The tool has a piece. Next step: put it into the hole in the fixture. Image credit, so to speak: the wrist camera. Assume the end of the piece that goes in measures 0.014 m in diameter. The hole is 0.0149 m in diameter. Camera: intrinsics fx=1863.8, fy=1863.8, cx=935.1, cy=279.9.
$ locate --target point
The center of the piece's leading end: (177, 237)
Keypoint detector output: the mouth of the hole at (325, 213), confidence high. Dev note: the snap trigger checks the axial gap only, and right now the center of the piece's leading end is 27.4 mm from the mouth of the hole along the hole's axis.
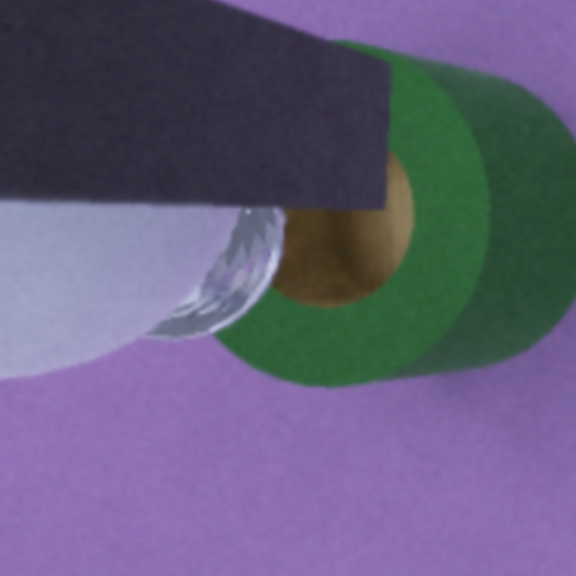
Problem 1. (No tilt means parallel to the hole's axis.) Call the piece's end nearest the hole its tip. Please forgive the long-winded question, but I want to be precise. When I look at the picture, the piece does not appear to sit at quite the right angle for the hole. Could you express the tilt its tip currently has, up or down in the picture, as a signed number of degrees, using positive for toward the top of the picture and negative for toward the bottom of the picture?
-9.6°

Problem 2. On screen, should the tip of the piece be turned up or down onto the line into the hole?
up

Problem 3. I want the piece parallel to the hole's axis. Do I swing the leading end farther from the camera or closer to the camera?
closer

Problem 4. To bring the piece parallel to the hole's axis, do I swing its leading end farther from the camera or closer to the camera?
closer

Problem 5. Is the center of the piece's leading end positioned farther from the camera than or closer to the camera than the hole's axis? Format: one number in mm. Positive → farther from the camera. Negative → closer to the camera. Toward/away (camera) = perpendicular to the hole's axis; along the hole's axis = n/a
-4.6

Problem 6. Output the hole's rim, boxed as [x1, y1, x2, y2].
[240, 120, 412, 306]

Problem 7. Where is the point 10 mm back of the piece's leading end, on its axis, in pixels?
(124, 208)

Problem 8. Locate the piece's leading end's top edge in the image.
(185, 135)

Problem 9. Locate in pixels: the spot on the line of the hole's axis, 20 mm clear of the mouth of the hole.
(179, 206)

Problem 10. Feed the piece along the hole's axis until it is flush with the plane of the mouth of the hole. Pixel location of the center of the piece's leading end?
(379, 241)
